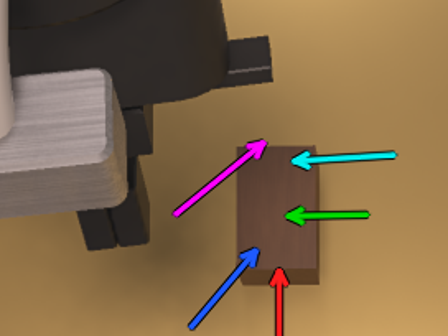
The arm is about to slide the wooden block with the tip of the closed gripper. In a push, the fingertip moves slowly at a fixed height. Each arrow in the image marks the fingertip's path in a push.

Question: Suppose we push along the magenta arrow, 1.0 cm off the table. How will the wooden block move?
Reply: It slides, and turns clockwise by about 30° (seen from above).
